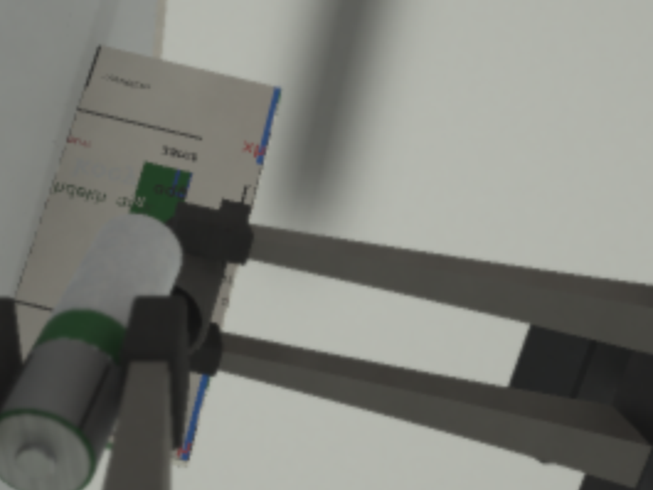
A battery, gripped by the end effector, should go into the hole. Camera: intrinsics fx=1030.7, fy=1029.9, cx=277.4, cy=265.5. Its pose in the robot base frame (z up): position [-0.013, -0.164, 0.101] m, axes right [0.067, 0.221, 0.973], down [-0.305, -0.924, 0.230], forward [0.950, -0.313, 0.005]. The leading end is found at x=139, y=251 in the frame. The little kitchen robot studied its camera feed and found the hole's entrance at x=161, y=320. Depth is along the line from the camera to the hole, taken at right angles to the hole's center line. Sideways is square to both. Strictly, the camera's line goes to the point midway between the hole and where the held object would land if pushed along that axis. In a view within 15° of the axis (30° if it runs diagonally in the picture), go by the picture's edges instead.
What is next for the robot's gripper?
Swing the battery's tail end 14° nearer to the camera, pivoting on its leading end. Move the battery 8.9 mm to the right and 19.5 mm further from the camera. Then push it straight in.
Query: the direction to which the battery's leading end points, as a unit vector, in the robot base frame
[0.97, 0.23, 0.01]
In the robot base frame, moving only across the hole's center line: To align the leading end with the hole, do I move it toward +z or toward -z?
+z
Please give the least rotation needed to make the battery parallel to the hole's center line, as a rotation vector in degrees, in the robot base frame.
[0, 2, -14]
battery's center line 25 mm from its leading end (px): x=95, y=339
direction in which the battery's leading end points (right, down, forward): [0.13, -0.51, 0.85]
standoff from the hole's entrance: 24.3 mm
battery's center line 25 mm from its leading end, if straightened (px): x=108, y=304
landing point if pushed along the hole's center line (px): x=161, y=212
